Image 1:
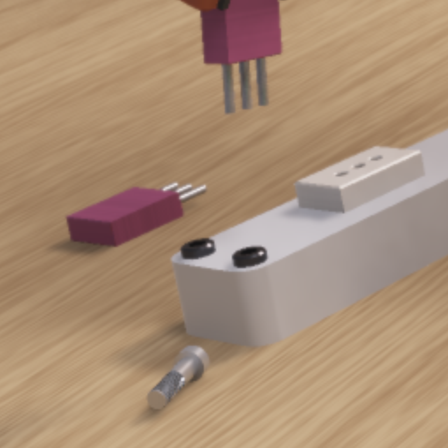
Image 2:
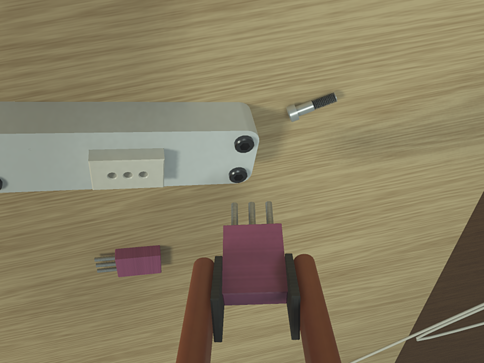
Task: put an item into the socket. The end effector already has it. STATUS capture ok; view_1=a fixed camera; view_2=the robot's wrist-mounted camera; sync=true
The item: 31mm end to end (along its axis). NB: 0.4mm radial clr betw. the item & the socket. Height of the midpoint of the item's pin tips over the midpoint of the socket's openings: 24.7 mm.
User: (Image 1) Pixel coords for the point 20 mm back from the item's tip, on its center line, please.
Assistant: [240, 5]

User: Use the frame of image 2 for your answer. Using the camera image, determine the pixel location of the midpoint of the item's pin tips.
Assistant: [251, 203]

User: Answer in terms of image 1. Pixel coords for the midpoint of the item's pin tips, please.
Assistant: [247, 108]

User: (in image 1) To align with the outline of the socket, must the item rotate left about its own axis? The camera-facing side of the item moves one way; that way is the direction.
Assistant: Yes

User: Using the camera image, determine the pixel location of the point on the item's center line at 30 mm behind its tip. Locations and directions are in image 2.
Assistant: [255, 295]

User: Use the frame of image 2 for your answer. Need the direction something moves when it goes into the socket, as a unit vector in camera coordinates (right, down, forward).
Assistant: [-0.18, -0.74, 0.65]

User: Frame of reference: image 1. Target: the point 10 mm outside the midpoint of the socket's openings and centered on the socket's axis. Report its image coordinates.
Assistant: [349, 120]

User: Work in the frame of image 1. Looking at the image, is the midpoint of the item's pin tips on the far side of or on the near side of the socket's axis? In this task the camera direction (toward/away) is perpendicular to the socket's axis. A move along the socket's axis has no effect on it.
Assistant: Near side

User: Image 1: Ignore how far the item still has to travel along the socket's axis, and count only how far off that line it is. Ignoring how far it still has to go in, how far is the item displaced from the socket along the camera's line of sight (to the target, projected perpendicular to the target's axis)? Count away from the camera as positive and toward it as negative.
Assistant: -32.4 mm

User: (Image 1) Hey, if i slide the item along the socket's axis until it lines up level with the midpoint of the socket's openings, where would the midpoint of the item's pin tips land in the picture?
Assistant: [271, 229]

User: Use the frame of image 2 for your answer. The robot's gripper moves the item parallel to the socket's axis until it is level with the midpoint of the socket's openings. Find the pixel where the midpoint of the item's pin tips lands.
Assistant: [237, 146]

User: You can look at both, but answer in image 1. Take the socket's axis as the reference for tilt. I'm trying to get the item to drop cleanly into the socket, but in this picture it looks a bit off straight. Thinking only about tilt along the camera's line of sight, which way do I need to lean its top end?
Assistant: Toward the camera

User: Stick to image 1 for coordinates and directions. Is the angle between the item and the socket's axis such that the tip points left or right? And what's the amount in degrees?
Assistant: Left, 7°

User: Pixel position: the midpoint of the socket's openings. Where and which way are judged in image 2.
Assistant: [128, 175]

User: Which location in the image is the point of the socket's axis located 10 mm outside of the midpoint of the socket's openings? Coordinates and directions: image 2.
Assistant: [128, 198]

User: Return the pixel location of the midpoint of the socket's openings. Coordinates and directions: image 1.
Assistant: [357, 165]

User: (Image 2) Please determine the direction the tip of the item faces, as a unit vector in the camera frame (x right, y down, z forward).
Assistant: [-0.01, -0.74, 0.67]

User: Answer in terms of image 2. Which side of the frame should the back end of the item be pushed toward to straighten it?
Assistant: Right

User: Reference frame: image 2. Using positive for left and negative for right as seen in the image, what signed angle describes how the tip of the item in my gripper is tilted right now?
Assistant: -10°

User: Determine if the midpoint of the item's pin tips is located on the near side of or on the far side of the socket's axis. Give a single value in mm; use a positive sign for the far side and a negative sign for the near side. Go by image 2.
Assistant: -7.2

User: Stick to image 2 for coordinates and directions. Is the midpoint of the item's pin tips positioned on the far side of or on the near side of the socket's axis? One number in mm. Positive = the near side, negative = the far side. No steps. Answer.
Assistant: 7.2
